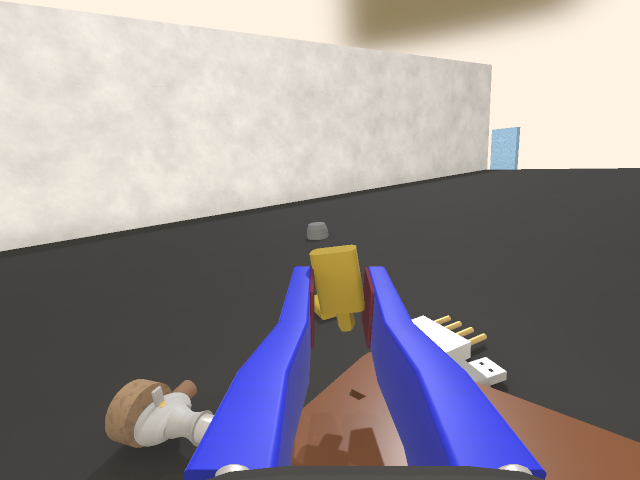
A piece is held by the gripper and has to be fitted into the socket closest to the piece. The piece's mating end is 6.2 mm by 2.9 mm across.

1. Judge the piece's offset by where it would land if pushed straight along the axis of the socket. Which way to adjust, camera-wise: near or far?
Near.
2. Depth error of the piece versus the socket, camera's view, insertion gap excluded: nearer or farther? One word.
farther
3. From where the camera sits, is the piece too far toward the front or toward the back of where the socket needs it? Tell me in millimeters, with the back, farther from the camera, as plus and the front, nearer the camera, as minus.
+2.7 mm
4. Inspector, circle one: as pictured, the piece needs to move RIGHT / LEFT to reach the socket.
Right
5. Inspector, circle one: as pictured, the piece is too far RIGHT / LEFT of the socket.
Left
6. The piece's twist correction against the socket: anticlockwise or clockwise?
The twist correction is clockwise.
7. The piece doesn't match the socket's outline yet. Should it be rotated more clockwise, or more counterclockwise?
It should be rotated more clockwise.
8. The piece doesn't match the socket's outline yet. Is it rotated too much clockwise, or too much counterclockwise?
It's rotated too much counterclockwise.
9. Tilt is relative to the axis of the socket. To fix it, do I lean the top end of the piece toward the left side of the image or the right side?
Right side
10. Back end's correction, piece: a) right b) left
a
